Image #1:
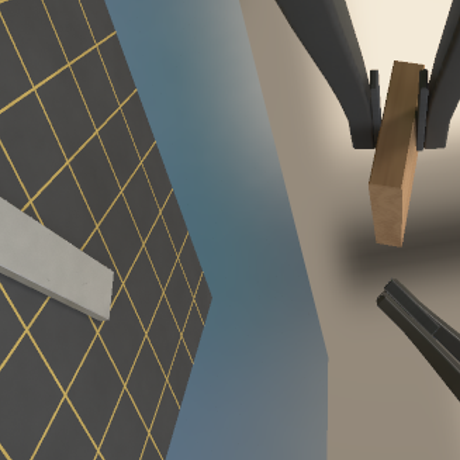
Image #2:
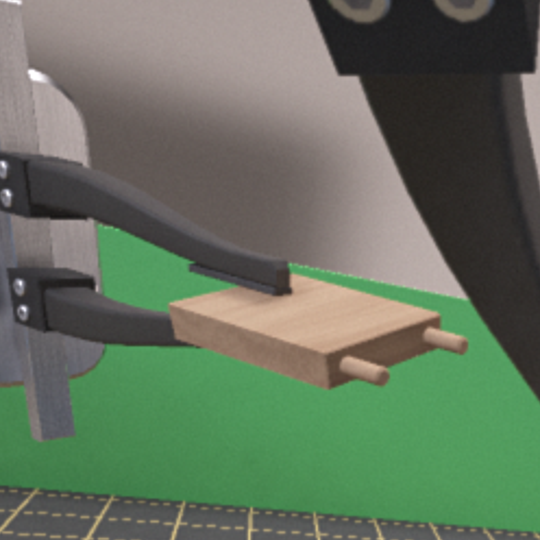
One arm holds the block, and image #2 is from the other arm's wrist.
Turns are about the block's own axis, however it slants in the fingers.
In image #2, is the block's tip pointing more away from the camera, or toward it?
toward

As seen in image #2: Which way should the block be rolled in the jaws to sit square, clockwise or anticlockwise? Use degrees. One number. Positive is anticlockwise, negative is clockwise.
-10

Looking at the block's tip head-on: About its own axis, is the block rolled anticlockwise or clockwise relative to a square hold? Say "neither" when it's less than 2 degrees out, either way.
anticlockwise

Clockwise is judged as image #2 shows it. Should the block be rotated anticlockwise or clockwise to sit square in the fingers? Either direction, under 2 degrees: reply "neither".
clockwise
